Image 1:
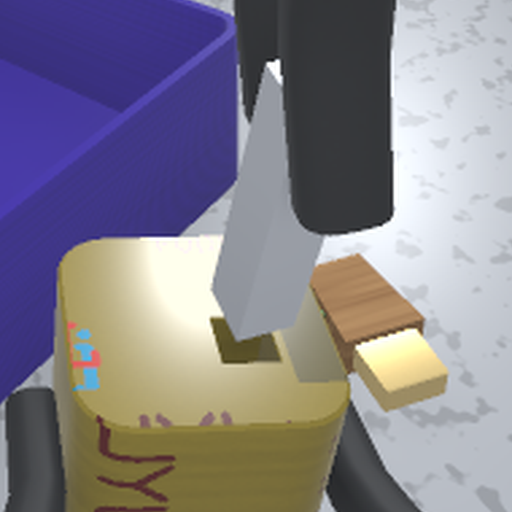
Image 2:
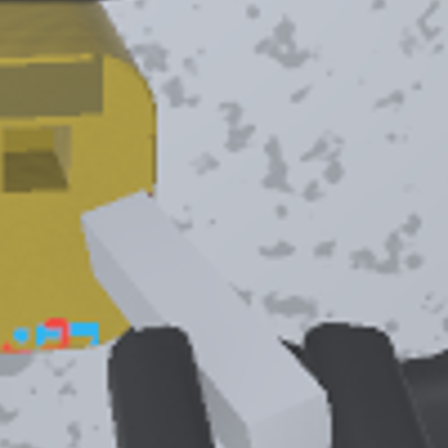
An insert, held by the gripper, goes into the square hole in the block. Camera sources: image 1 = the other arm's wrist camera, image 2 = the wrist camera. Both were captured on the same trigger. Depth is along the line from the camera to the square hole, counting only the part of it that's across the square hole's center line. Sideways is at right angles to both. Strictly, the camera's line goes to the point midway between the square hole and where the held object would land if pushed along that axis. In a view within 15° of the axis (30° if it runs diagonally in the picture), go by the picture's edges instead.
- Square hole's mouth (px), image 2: [37, 160]
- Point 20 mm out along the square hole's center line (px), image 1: [266, 224]
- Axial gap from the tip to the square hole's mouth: 12.7 mm
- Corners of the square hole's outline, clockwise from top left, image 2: [3, 130], [71, 126], [70, 190], [3, 193]
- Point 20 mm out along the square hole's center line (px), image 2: [70, 248]
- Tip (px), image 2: [119, 232]
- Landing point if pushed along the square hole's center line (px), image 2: [94, 177]
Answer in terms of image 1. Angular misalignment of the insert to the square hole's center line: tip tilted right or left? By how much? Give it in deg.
3° left
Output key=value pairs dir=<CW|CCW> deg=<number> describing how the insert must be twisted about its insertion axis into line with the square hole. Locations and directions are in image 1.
dir=CW deg=14
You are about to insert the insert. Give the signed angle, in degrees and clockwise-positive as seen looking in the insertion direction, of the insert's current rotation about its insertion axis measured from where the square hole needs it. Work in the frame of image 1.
-14°
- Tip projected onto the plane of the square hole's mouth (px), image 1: [238, 379]
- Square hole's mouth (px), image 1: [245, 339]
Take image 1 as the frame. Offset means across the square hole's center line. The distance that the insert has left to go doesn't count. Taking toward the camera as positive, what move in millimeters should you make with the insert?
-7.1 mm
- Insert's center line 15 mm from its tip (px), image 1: [274, 229]
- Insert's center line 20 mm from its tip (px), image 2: [202, 333]
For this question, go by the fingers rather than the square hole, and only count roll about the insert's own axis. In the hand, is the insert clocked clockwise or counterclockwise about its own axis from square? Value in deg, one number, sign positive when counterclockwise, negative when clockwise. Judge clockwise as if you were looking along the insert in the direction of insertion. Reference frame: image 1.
14
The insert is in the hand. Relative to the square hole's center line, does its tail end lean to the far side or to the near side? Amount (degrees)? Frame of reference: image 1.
10° to the near side
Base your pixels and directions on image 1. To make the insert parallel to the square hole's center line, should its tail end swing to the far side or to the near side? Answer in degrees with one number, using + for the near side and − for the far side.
-10
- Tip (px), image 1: [251, 307]
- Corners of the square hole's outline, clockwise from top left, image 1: [210, 318], [265, 316], [281, 361], [223, 362]
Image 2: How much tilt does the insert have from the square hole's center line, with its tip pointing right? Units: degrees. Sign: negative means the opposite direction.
-10
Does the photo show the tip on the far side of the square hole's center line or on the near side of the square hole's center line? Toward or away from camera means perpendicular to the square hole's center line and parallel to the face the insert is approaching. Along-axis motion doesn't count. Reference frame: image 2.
Far side
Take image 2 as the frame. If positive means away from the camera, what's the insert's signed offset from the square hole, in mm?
+4.8 mm
